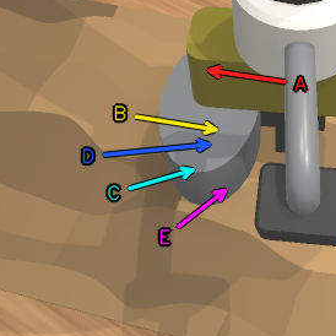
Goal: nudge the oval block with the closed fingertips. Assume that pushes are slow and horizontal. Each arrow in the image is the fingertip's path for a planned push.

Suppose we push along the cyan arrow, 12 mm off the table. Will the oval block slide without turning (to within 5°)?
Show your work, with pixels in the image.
The push goes from [129, 188] to [192, 170].
In the image, it goes mostly right.
The center of mass is at [212, 120]. Projected to the push's height, it's at [213, 128].
The push's line passes below the center of mass.
Pushing right, below the center of mass, turns it counterclockwise.
Answer: No
